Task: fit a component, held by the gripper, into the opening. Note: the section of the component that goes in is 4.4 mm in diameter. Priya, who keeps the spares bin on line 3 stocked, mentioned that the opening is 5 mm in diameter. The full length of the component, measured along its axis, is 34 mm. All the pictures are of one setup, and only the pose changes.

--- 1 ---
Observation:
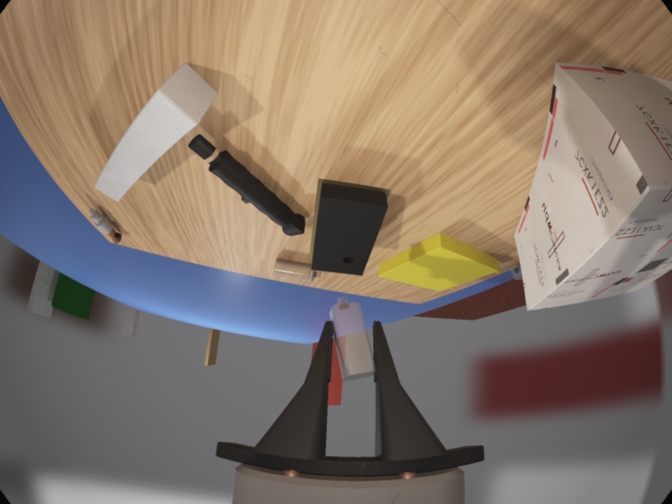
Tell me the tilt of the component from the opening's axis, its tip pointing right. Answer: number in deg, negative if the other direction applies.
-13
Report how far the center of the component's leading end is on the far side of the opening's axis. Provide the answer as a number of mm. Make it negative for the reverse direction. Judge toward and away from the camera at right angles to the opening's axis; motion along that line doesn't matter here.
0.1
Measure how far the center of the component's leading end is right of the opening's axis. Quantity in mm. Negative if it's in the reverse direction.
-2.3
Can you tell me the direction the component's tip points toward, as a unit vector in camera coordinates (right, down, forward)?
[-0.18, -0.76, 0.63]

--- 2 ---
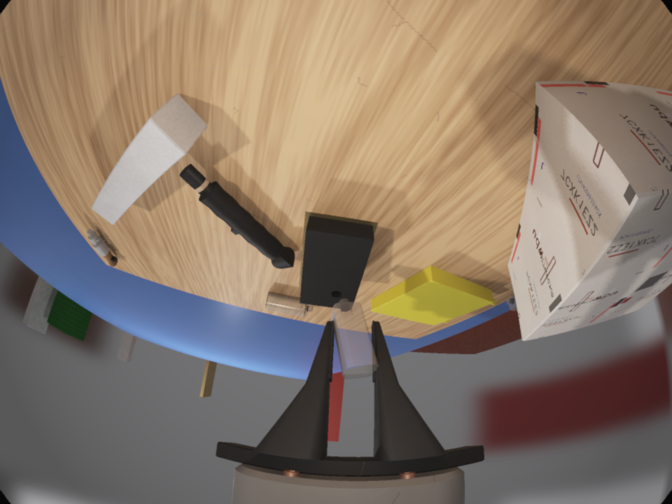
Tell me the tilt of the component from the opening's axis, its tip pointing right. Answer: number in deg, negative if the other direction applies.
-12
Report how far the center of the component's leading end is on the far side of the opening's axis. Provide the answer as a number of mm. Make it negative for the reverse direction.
-5.3
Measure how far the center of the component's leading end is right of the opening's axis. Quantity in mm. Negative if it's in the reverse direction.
3.6
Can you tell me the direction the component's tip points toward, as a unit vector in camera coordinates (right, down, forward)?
[-0.15, -0.61, 0.77]

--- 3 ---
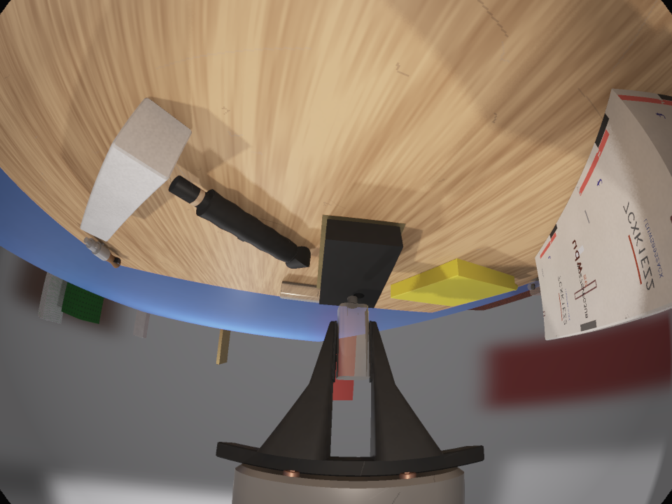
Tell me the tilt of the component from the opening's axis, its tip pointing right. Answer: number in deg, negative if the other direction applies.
-1
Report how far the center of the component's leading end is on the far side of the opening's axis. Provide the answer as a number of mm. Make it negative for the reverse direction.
-2.7
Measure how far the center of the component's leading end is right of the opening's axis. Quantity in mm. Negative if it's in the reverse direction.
-2.8
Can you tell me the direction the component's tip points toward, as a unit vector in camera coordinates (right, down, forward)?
[0.02, -0.81, 0.59]

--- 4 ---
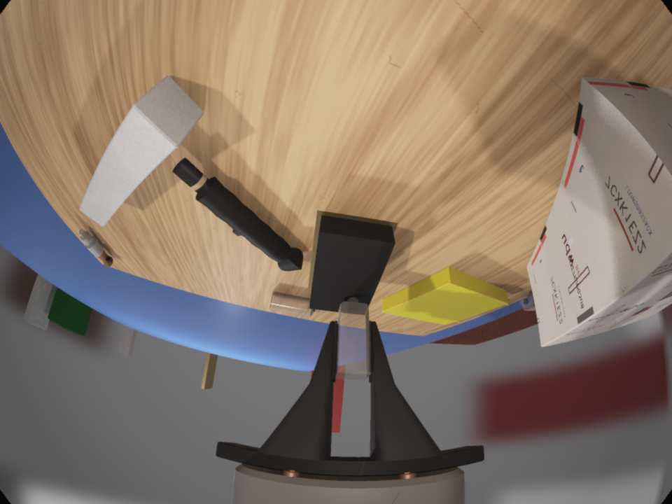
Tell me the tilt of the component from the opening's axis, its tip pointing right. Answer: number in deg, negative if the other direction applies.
0
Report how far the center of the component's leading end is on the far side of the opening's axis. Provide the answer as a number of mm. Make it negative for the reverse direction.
-0.2
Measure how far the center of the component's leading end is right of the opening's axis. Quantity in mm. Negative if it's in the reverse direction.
1.6
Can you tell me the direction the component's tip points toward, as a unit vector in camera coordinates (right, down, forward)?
[0.04, -0.69, 0.72]

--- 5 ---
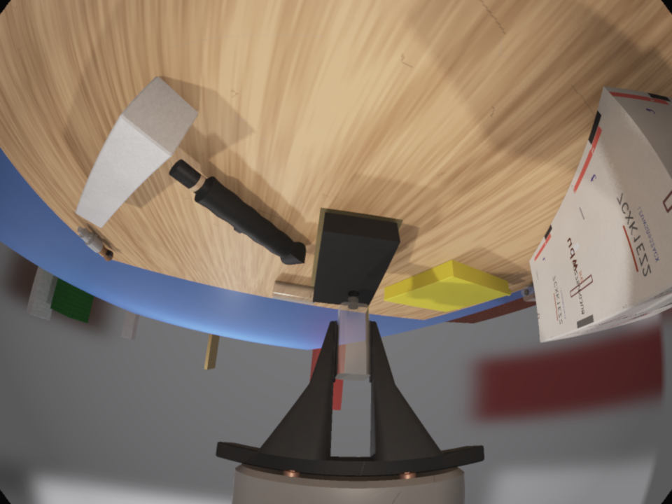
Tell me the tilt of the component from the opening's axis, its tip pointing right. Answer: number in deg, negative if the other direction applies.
0
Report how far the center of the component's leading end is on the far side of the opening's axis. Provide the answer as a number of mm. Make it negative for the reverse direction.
0.0
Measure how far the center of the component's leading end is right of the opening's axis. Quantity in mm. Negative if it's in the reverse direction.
0.0
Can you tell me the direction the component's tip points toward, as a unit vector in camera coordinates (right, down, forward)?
[0.04, -0.75, 0.66]

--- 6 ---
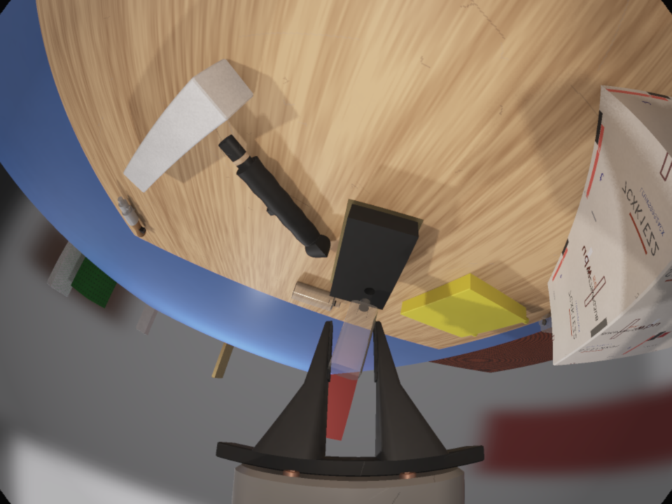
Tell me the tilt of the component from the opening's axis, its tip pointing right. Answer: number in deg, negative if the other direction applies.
5
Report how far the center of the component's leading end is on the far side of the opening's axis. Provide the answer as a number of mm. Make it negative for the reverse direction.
1.2
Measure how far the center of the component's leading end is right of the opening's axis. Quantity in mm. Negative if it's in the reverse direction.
-1.0
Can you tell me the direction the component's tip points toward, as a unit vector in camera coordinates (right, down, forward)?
[0.29, -0.63, 0.72]

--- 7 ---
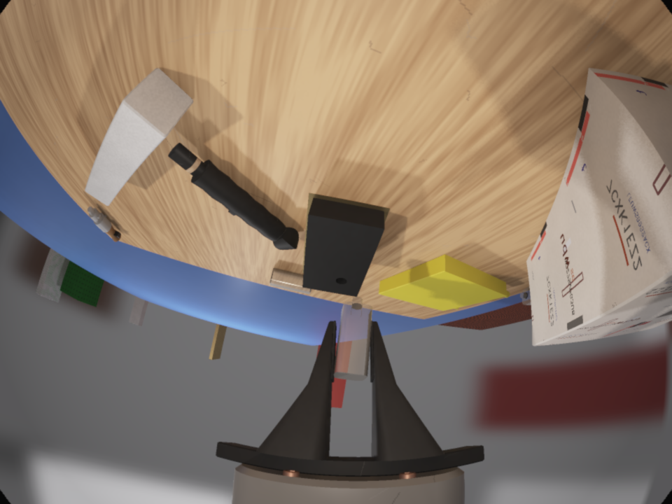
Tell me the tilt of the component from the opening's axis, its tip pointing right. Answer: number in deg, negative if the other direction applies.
1
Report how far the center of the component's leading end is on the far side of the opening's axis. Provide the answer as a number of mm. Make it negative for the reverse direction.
1.9
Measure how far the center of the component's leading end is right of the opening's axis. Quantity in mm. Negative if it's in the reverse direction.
7.9
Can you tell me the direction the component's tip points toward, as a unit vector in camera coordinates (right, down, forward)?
[0.13, -0.75, 0.65]
